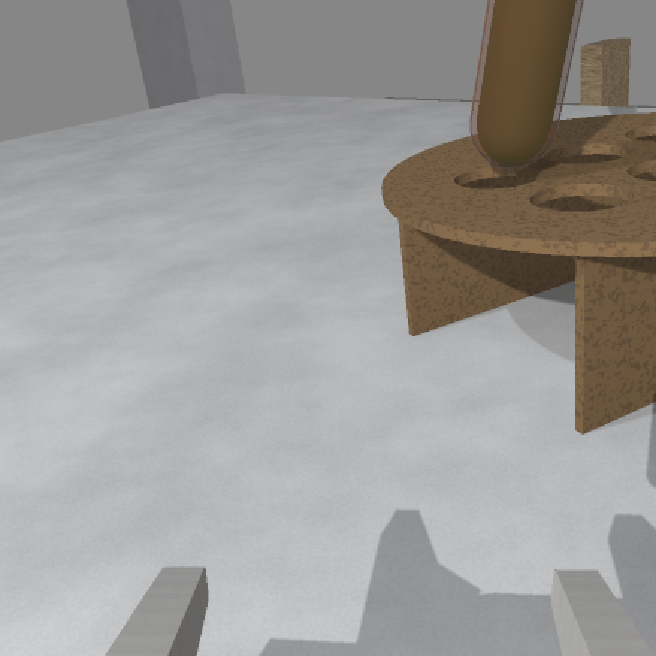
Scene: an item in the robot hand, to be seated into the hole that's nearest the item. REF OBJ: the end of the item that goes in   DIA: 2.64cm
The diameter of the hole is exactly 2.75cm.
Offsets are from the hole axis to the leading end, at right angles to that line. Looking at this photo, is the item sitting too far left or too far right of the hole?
It's sitting too far right.

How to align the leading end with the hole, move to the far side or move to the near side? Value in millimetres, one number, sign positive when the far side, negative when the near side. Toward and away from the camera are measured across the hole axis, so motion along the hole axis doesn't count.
0.3

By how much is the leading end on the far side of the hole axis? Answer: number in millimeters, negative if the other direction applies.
-0.3

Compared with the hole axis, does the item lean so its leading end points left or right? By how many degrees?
12° left

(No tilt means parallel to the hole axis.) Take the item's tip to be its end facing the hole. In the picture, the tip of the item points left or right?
left

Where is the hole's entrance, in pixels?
[498, 176]

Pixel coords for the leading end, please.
[506, 166]

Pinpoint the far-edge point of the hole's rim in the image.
[498, 166]

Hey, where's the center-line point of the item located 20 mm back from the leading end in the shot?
[517, 99]

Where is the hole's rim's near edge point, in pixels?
[498, 188]

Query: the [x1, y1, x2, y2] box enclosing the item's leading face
[497, 163, 514, 168]

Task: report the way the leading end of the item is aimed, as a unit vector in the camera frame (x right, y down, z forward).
[-0.09, 0.88, 0.48]

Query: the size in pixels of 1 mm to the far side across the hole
0.8

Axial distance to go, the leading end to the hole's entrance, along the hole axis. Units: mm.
3.2 mm

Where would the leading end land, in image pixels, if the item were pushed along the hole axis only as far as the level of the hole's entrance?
[506, 176]
